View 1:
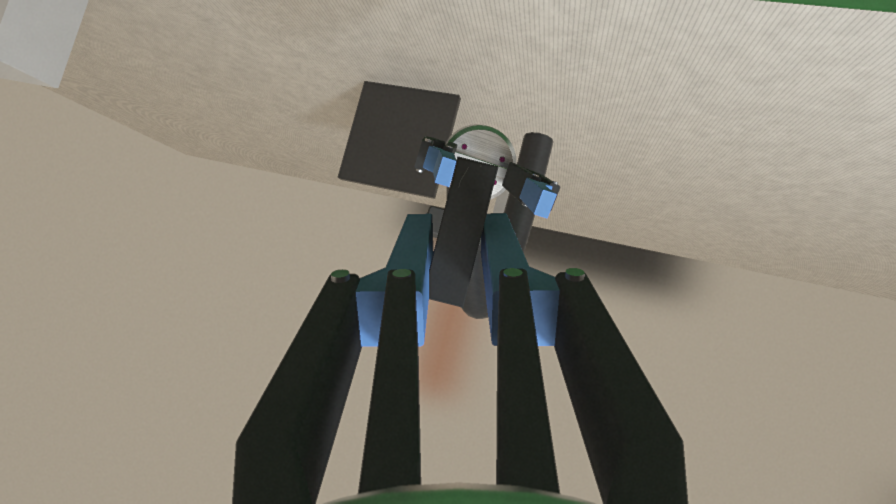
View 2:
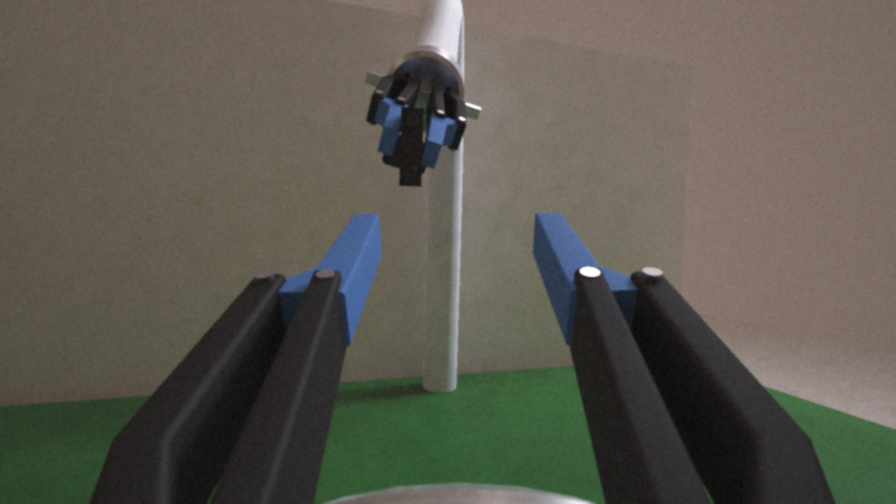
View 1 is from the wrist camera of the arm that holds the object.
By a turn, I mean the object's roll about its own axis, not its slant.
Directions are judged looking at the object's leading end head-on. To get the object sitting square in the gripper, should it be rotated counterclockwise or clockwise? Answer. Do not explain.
clockwise

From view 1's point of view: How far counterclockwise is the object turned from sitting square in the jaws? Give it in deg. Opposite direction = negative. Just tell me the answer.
-14

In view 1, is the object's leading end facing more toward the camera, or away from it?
away

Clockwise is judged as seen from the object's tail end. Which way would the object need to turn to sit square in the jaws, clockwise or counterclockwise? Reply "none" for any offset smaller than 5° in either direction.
counterclockwise
